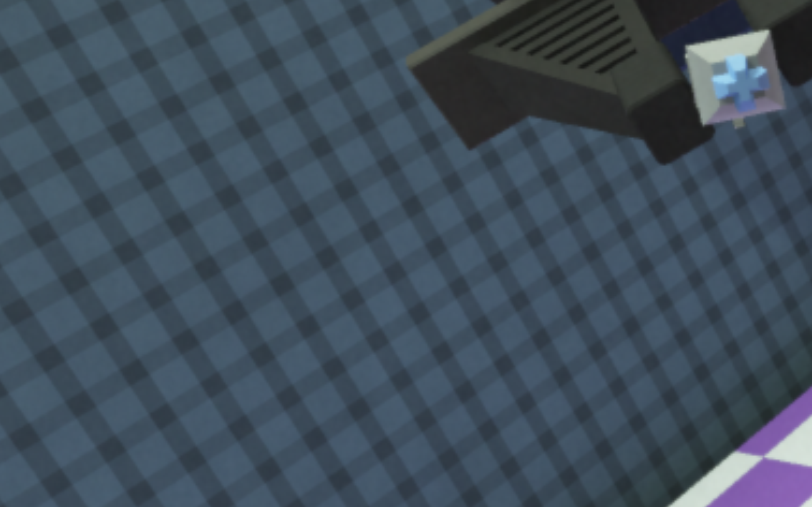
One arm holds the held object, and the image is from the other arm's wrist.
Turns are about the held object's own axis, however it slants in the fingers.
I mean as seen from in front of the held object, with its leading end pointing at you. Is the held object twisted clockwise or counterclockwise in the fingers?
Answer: Clockwise
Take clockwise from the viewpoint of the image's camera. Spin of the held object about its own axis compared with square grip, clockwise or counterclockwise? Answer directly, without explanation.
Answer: Clockwise
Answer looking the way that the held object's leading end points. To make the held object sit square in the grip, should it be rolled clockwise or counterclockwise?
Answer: Clockwise
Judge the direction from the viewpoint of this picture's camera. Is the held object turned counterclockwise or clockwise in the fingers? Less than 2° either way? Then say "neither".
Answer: Clockwise
